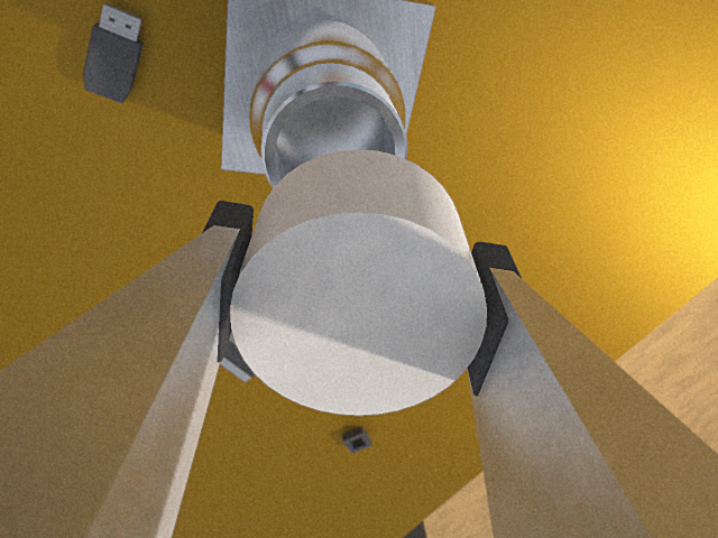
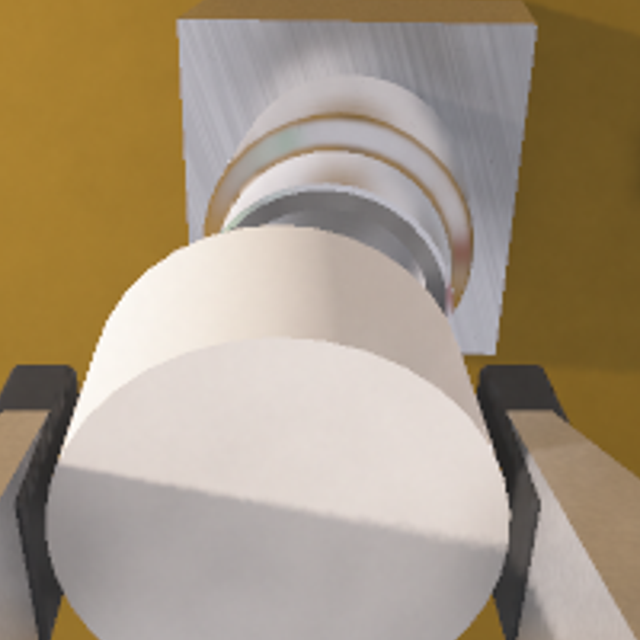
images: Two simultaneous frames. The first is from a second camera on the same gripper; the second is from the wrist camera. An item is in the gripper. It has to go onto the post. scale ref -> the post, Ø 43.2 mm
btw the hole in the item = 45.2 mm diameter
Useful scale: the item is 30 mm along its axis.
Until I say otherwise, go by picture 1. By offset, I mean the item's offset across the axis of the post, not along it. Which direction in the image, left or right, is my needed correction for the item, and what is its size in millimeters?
Left, 0.8 mm
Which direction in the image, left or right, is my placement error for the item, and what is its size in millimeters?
Right, 0.8 mm
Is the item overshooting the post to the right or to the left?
right
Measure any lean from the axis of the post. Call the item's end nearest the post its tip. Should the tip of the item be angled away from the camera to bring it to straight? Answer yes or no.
no
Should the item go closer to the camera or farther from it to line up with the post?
Closer
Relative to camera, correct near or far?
Near
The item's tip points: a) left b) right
b
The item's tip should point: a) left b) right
a
